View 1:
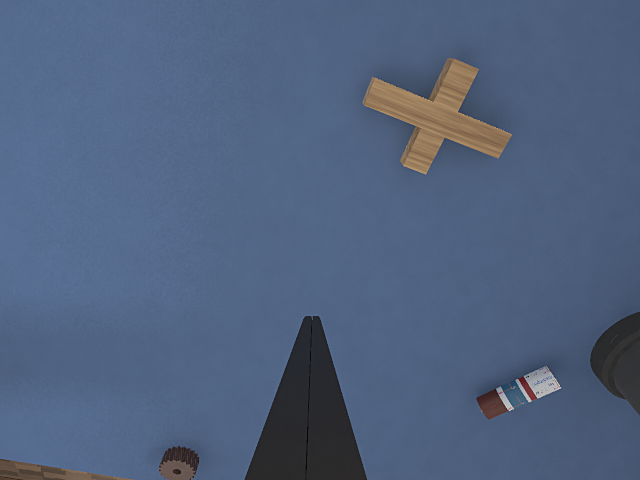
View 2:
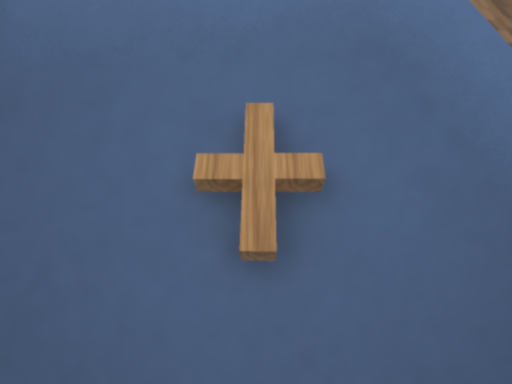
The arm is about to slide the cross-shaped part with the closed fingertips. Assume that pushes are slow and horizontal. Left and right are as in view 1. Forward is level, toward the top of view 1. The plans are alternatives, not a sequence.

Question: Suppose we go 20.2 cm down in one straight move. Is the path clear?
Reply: No.

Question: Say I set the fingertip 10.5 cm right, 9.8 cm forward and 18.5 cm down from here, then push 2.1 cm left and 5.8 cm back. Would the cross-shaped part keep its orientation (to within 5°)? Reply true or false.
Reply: true

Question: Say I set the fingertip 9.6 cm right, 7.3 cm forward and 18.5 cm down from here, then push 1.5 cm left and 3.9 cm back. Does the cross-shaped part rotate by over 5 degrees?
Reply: No

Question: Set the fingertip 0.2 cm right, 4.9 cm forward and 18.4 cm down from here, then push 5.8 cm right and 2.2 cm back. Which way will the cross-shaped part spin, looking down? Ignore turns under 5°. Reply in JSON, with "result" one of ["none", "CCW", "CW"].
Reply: {"result": "none"}

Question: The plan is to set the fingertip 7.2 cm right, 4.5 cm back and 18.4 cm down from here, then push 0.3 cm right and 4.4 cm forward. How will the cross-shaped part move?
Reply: It slides along with almost no turn.

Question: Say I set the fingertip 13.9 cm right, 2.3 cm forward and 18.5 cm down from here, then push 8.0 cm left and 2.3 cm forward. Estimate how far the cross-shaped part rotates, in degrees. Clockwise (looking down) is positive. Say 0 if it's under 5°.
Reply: -43

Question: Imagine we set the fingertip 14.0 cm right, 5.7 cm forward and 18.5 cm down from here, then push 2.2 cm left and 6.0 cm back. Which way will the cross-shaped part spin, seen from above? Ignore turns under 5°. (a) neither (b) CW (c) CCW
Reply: b

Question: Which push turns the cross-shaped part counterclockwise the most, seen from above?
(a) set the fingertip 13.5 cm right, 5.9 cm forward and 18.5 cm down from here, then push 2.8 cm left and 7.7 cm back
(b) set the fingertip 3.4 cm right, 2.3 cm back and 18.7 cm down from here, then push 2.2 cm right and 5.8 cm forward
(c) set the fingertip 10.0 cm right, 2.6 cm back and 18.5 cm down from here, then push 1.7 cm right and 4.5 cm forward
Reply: (c)

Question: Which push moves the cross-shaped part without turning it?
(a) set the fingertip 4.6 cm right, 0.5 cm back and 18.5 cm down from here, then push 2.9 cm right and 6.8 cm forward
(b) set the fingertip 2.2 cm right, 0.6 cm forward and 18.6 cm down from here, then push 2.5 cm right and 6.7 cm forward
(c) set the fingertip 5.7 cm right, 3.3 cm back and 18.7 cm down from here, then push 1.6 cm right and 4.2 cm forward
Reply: (c)
